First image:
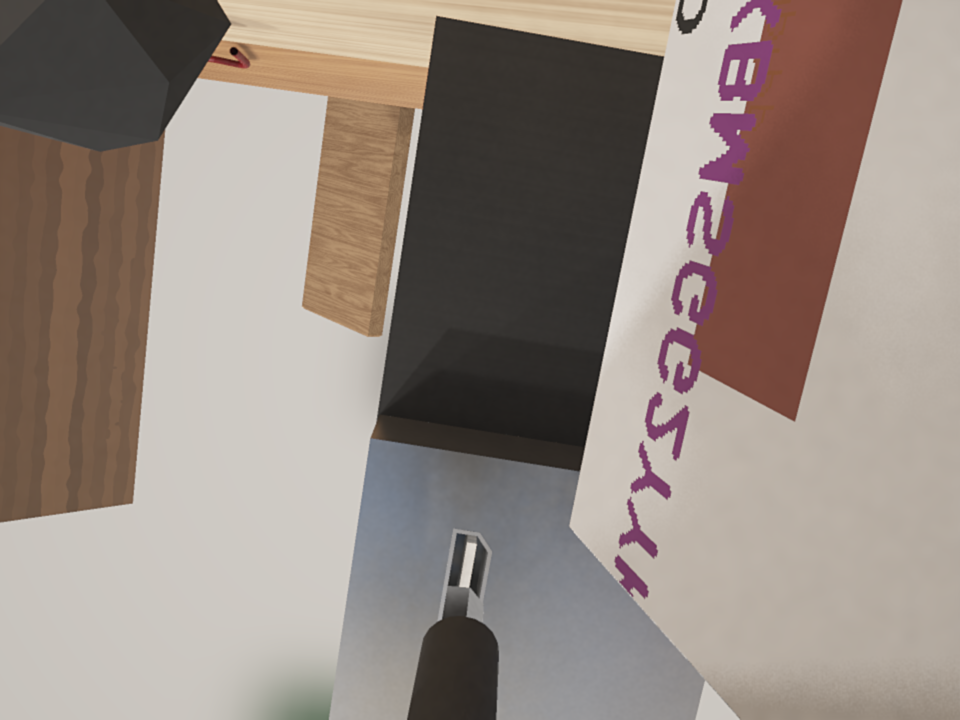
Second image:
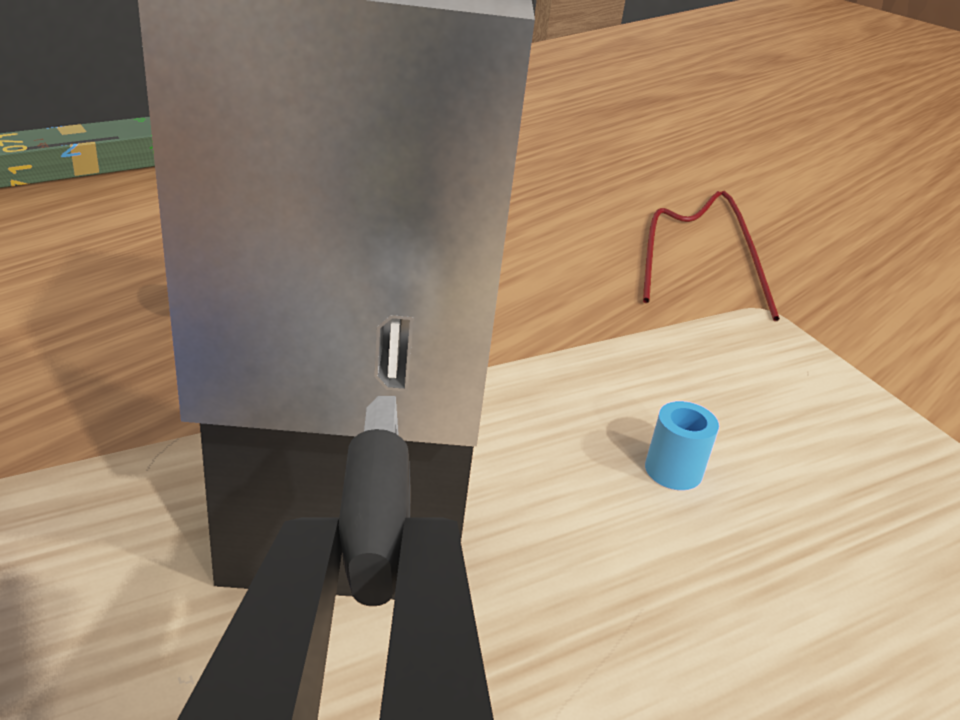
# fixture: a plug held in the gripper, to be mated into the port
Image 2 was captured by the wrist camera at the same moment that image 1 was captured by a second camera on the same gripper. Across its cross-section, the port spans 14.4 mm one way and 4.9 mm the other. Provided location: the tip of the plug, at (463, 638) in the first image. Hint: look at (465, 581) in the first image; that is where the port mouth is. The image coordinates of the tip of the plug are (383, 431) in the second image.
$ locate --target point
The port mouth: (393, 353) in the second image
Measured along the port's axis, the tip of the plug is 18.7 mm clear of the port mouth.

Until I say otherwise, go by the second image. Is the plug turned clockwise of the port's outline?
No.
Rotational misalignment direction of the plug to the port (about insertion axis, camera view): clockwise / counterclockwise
counterclockwise
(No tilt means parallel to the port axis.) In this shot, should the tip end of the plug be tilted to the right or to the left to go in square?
It should be tilted to the right.
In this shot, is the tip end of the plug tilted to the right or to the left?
It's tilted to the left.
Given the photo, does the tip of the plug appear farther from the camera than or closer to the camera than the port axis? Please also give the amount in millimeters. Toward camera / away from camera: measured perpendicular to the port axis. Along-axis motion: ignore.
farther, 1.8 mm
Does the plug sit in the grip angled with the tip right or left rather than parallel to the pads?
left
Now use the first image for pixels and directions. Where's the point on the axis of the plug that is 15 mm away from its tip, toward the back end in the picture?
(454, 711)
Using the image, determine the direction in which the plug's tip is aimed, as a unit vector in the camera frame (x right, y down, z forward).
[0.03, -0.22, 0.98]
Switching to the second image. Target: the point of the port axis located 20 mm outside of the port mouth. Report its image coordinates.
(382, 427)
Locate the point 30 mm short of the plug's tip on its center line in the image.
(371, 579)
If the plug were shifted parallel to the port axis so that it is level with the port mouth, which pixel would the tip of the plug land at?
(393, 362)
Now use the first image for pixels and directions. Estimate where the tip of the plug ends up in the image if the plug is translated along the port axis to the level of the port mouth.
(466, 570)
